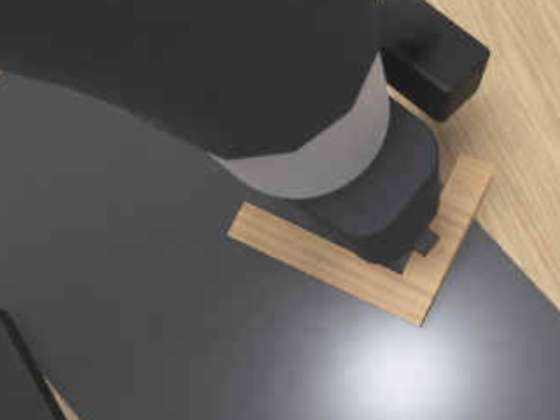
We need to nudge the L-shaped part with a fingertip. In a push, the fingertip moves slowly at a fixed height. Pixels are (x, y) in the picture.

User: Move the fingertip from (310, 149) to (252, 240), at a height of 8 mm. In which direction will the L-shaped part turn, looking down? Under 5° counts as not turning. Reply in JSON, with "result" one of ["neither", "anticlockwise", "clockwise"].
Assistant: {"result": "anticlockwise"}
